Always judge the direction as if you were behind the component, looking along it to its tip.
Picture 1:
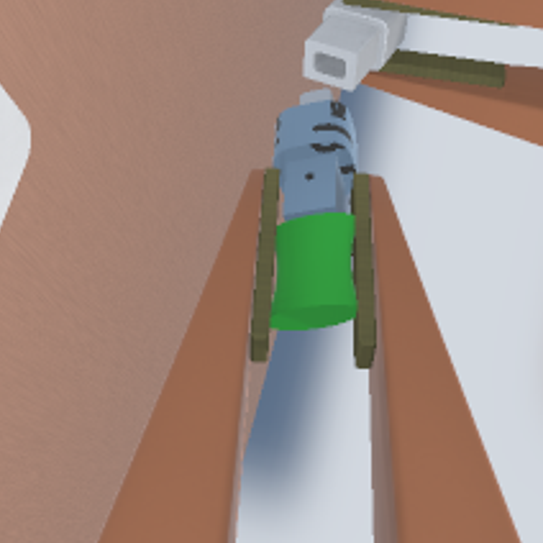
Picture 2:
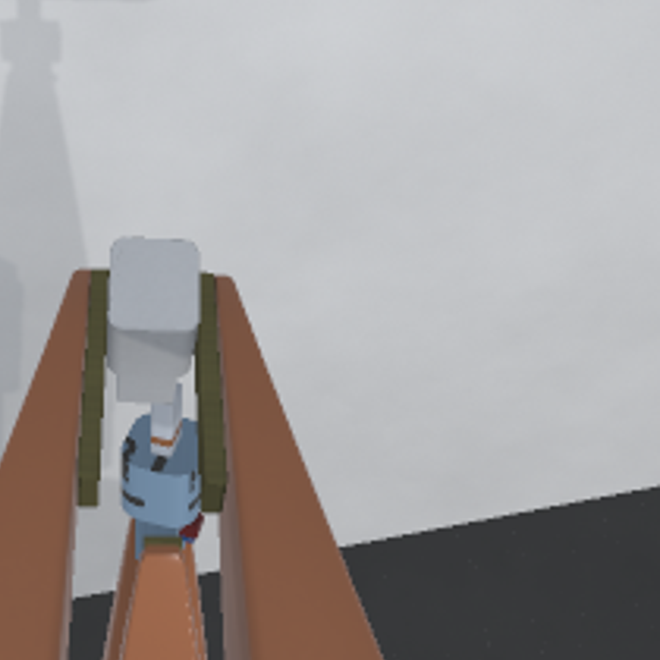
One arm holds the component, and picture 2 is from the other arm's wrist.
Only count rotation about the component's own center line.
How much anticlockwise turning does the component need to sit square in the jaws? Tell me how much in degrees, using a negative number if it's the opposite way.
-18
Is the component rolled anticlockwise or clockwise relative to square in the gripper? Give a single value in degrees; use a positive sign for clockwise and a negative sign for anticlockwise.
-18
